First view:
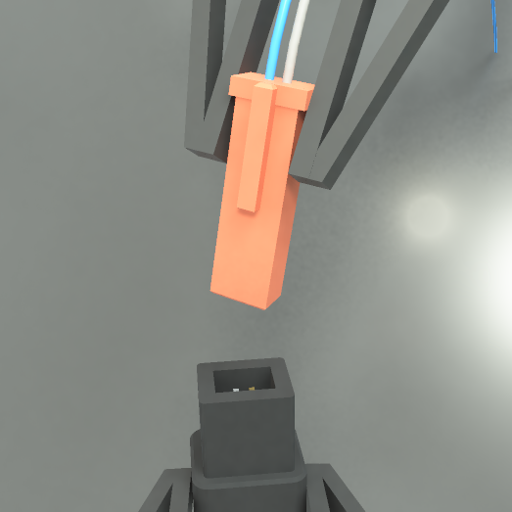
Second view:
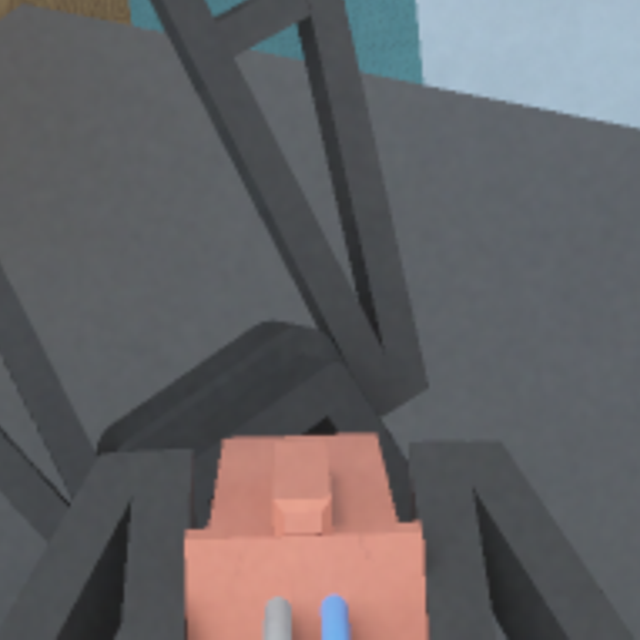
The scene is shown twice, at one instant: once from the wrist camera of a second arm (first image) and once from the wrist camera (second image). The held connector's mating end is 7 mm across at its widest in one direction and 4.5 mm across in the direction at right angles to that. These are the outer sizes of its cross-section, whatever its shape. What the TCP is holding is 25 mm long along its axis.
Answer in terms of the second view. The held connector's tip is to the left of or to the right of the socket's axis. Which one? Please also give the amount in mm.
left, 1.6 mm
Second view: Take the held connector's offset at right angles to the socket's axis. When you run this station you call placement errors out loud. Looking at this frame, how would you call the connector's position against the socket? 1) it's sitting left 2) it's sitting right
1
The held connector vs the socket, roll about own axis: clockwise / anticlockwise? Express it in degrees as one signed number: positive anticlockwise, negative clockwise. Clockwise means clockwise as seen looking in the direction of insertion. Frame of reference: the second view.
-31
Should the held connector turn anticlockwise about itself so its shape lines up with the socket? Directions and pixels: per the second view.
yes
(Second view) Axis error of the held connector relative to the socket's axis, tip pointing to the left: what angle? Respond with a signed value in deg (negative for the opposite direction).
-8
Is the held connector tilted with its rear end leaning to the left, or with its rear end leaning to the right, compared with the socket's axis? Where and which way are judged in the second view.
left
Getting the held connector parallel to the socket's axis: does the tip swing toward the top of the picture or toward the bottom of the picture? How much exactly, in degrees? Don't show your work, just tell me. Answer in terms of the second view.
down, 5°
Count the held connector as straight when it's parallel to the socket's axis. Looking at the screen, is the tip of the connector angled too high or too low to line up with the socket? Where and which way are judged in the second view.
Too high
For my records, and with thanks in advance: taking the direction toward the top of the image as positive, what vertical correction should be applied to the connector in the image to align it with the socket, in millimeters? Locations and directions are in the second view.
-1.8 mm
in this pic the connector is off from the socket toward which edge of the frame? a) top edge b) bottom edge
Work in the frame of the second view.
a
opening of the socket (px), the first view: (243, 379)
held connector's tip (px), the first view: (245, 295)
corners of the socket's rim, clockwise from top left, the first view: (212, 370), (270, 366), (275, 388), (215, 392)
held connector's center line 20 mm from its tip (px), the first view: (270, 127)
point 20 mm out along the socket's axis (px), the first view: (238, 230)
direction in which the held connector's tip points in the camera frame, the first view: [-0.12, 0.93, 0.34]
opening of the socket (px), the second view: (294, 500)
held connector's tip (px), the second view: (301, 486)
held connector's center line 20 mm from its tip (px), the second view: (305, 580)
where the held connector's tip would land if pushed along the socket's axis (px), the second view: (263, 462)
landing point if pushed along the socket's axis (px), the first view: (248, 390)
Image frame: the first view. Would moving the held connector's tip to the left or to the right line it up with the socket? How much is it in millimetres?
left, 0.5 mm
